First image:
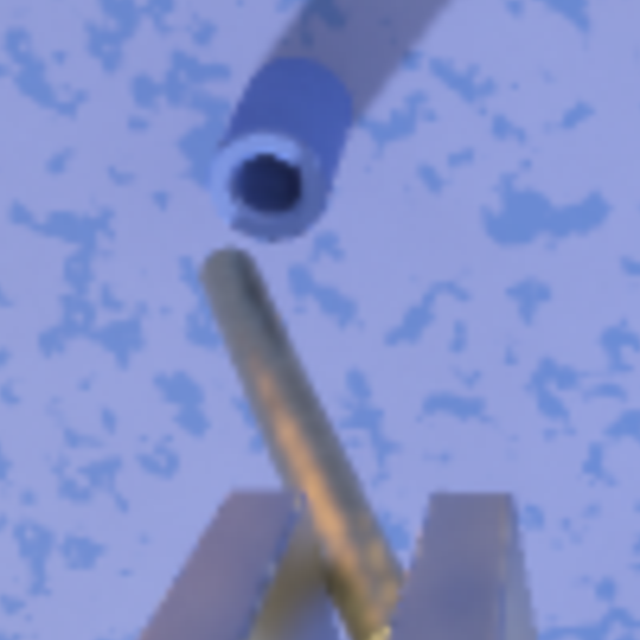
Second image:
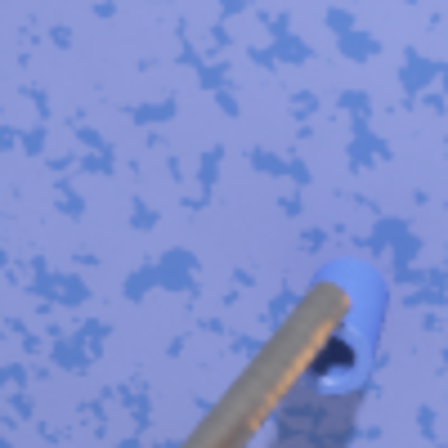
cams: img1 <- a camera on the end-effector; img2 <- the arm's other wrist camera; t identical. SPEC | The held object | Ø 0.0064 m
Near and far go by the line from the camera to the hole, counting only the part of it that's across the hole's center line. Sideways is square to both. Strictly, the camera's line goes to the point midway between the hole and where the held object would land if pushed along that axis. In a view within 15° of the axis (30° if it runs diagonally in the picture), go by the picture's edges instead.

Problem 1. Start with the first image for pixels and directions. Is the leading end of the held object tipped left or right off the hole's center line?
Left

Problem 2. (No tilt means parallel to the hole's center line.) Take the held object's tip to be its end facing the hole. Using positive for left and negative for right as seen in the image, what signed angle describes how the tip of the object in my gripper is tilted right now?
18°

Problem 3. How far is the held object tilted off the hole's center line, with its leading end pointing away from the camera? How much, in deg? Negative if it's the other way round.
+10

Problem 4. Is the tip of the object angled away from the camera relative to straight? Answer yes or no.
yes

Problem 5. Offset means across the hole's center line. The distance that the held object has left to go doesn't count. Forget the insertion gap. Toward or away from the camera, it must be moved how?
Toward the camera
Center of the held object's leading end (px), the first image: (229, 275)
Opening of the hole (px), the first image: (267, 187)
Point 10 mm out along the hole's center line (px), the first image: (251, 231)
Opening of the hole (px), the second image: (329, 359)
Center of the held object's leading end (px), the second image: (330, 299)
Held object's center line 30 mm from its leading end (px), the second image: (224, 432)
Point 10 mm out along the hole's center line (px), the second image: (319, 395)
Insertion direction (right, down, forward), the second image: [0.04, -0.35, 0.93]
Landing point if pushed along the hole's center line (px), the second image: (332, 295)
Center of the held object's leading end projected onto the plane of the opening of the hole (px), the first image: (231, 269)
